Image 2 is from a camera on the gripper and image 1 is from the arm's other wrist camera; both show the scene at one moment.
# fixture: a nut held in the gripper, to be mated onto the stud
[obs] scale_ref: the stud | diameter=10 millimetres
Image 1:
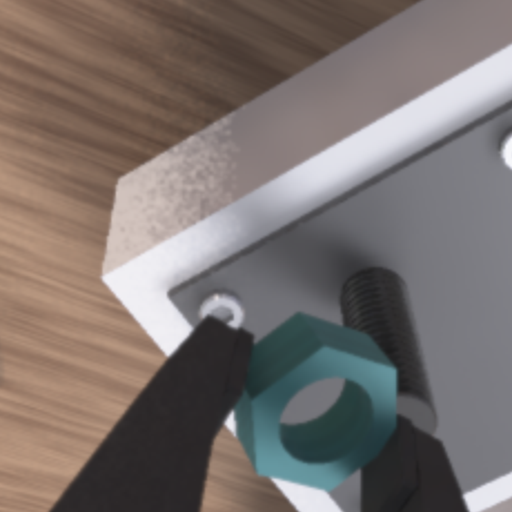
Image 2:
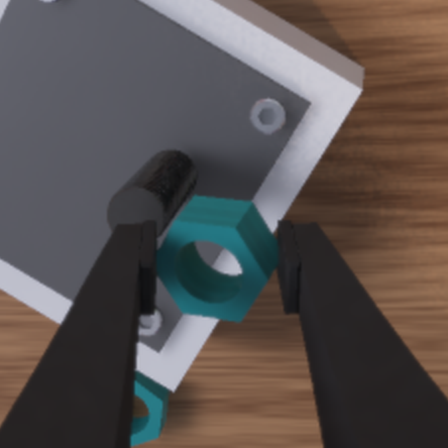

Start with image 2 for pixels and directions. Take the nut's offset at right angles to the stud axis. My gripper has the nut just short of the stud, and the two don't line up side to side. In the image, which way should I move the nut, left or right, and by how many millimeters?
Left, 15 mm
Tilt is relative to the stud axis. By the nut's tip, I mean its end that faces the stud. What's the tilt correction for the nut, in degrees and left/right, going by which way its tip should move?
11° left
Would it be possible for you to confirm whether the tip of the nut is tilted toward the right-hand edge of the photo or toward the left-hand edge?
It is tilted toward the right-hand edge.
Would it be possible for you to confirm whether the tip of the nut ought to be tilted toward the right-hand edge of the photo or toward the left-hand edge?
It ought to be tilted toward the left-hand edge.
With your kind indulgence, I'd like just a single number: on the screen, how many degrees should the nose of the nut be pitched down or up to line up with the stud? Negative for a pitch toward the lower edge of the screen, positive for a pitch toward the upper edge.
-13°
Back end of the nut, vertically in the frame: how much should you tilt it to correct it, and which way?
13°, up
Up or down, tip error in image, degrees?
Up 13°
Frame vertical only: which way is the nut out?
Toward the bottom
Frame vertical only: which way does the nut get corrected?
Toward the top
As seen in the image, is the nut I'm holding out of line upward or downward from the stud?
downward
